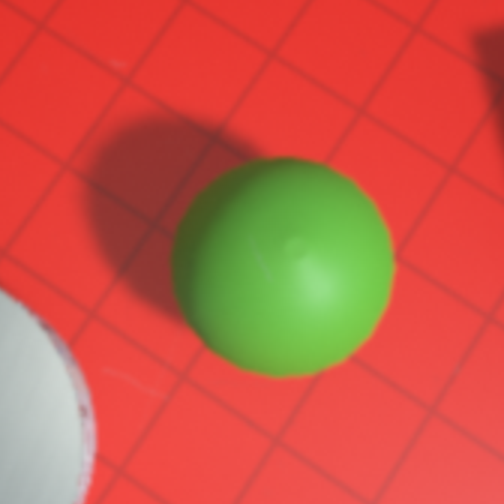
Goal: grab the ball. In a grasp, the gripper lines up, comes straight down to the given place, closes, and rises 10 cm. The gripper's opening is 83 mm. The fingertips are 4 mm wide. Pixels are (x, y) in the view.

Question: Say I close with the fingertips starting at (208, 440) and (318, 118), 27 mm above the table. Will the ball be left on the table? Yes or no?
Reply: No
